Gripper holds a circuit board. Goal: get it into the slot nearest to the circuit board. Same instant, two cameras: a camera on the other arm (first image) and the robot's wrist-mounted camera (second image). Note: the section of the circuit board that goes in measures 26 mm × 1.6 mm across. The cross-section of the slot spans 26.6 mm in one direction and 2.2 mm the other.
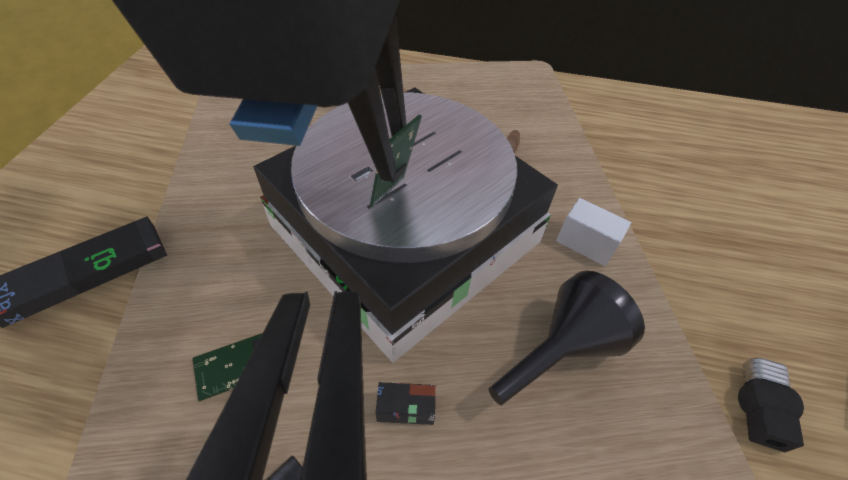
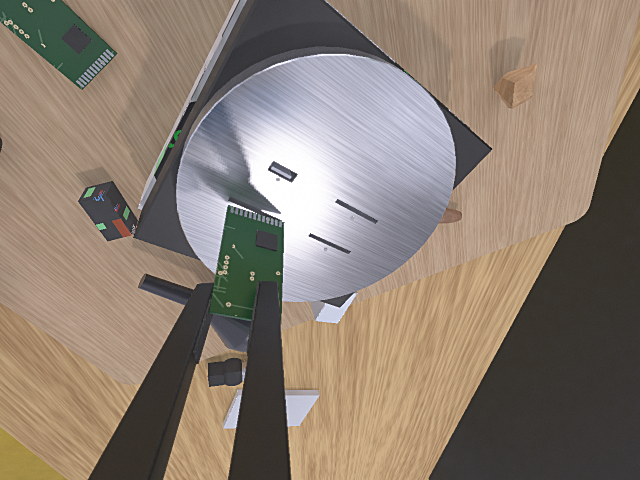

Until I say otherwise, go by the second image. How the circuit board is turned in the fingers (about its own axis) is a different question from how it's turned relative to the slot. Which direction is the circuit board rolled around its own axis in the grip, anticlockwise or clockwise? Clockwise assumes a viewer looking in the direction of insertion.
Clockwise

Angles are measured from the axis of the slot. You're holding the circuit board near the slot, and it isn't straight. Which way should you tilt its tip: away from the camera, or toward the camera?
away

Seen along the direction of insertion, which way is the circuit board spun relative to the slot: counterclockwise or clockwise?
It's spun counterclockwise.

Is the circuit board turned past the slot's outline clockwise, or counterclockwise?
counterclockwise

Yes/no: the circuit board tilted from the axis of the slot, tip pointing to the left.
No
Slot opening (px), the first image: [387, 195]
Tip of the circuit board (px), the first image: [387, 191]
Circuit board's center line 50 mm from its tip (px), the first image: [401, 131]
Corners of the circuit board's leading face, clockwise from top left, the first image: [369, 205], [401, 176], [403, 178], [371, 207]
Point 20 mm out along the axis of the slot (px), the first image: [386, 168]
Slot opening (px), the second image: [256, 210]
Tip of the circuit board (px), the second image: [256, 214]
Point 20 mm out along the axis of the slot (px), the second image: [259, 238]
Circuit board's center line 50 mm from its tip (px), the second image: [246, 318]
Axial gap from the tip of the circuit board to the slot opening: 3.0 mm
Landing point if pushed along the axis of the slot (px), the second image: [256, 210]
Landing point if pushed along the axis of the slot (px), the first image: [387, 195]
